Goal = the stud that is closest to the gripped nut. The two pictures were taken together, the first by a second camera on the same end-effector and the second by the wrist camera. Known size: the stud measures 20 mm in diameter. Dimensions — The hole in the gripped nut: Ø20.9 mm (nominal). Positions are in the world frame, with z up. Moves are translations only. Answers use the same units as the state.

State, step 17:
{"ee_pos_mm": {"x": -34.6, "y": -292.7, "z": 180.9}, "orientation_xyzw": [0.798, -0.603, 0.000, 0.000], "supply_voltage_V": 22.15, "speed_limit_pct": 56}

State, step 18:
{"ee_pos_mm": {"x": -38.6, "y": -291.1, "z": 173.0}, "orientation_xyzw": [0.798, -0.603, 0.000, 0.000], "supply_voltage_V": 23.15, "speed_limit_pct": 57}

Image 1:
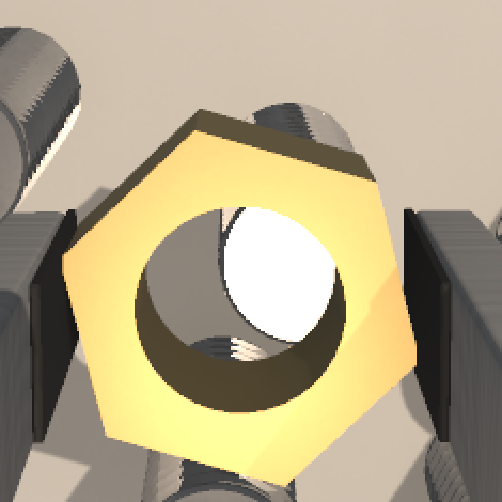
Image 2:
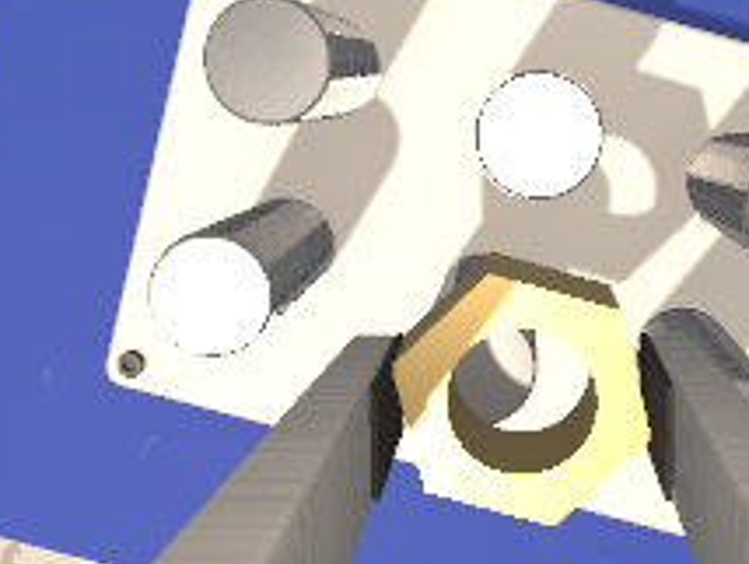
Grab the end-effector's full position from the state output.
{"x": -38.6, "y": -291.1, "z": 173.0}
